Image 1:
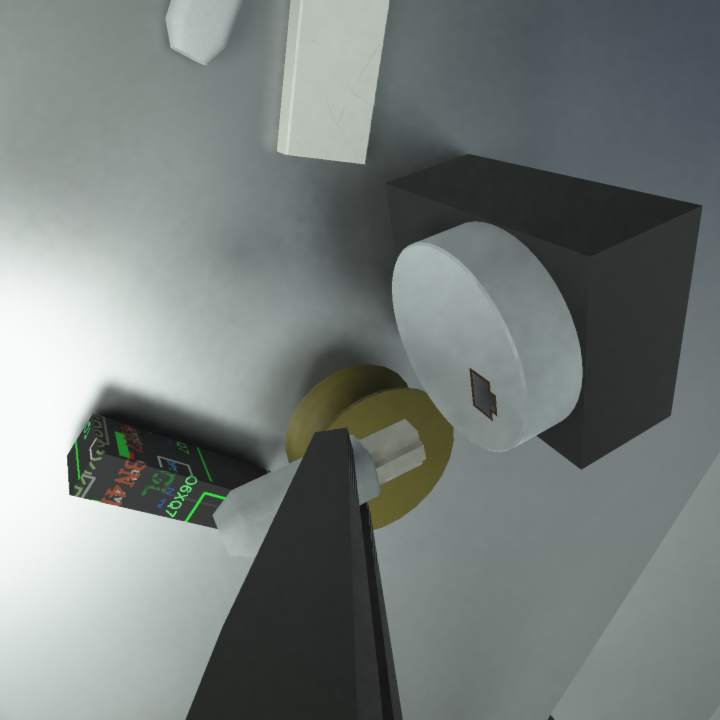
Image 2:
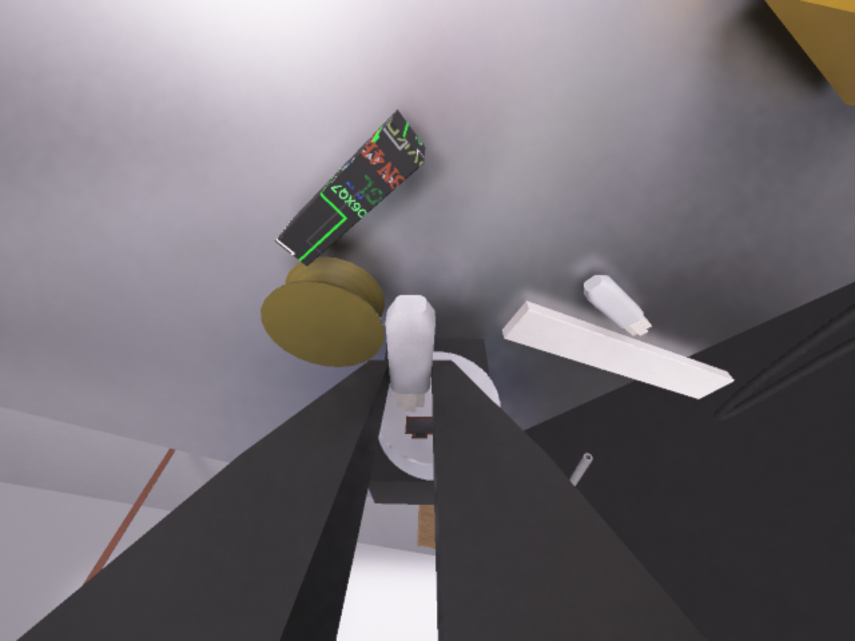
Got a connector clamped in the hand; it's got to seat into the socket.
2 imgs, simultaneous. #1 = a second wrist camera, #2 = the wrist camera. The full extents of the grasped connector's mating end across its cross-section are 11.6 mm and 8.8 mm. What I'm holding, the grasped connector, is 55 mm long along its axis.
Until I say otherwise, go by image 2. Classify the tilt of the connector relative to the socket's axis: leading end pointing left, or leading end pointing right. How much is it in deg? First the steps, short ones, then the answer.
Leading end at (410, 400)
50 mm back along its center line: (410, 316)
If it were straight, that would be at (404, 315)
The difference has a component of 6.1 px right
At about 3.16 px/mm, that's 6.1 / 3.16 = 1.9 mm
Its back end leans asin(1.9 / 50) = 2° that way, so its leading end points left
So: 2° left

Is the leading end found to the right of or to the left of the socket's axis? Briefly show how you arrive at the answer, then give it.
Leading end at (410, 400), socket at (420, 425)
Gap along the axis ≈ 23.3 mm
Pushed straight in, it lands at (412, 426)
Its miss has a component of 7.6 px left
Scale that way ≈ 2.06 px/mm
Offset = 7.6 / 2.06 = 3.7 mm
So: left

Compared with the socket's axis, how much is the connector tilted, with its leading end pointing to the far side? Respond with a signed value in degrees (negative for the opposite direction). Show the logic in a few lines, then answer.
If it were straight, the connector would be seen about 31° from end-on
It's seen about 31° from end-on
Its back end leans 31 - 31 = 0°
So: 0

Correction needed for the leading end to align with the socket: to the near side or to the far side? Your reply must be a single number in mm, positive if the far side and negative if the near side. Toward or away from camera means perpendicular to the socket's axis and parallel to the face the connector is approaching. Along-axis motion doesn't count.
0.2

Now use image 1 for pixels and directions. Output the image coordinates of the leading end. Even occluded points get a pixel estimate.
(414, 441)

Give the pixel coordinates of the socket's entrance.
(481, 394)

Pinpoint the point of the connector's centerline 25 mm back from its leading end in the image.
(332, 480)

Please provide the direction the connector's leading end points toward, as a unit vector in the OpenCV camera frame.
[0.88, -0.36, 0.32]

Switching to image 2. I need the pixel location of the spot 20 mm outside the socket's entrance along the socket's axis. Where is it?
(419, 403)

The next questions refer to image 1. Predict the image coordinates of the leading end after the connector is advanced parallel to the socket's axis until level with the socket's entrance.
(483, 405)
